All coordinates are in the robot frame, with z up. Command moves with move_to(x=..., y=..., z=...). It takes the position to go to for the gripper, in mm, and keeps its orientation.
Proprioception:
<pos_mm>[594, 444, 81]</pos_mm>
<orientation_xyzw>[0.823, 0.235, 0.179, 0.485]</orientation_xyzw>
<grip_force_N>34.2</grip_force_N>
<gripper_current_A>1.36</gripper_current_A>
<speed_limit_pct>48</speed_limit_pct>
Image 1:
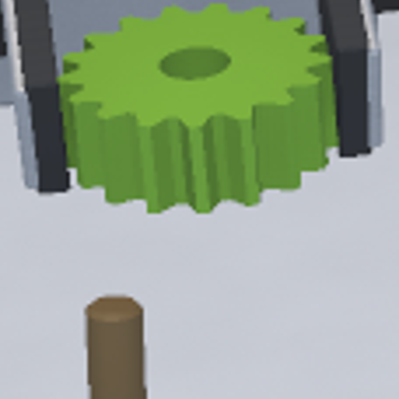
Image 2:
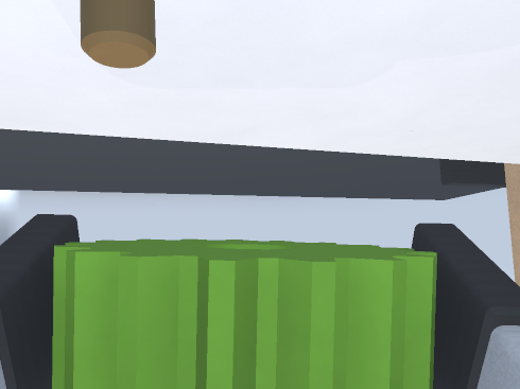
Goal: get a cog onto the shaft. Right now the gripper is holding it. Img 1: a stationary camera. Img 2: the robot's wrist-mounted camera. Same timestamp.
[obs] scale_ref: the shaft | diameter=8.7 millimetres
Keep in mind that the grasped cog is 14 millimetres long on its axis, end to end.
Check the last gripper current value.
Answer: 1.36 A

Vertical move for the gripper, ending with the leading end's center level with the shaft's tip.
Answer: move_to(x=594, y=444, z=57)
